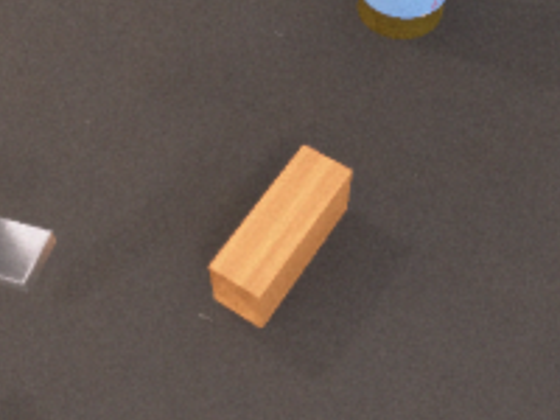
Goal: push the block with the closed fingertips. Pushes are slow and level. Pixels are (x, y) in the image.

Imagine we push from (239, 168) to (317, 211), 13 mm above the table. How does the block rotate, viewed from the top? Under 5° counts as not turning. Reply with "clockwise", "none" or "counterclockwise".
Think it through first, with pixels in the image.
In the image, it goes mostly right.
The center of mass is at (283, 235).
The push's line passes above the center of mass.
Pushing right, above the center of mass, turns it clockwise.
Answer: clockwise
